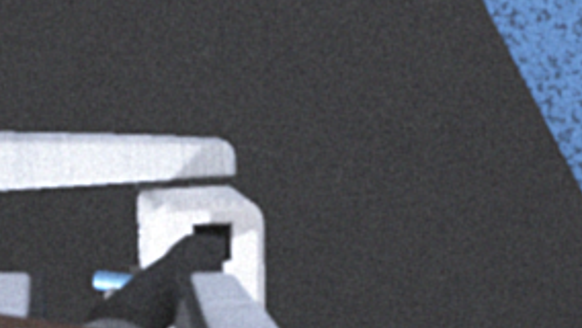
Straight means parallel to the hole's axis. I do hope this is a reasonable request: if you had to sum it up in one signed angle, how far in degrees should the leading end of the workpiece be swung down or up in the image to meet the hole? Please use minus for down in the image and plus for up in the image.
-4°
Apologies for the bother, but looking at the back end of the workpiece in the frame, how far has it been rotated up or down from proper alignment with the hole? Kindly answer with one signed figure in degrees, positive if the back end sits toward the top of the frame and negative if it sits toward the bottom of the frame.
-4°
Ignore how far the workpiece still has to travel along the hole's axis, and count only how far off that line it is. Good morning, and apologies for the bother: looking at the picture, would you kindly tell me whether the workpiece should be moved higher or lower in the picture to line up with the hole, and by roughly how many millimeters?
Higher, by 0.9 mm
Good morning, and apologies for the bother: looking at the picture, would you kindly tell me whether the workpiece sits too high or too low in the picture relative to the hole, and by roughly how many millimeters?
Too low, by 0.9 mm
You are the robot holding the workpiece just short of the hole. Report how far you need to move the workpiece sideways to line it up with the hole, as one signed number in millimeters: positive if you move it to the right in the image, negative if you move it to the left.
+1.1 mm
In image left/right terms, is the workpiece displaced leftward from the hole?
Yes
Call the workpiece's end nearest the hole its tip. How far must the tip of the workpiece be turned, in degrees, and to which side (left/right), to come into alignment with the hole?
27 degrees, left
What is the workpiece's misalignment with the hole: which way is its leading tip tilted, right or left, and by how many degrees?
Right, 27 degrees
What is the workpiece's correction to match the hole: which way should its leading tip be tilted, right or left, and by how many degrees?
Left, 27 degrees
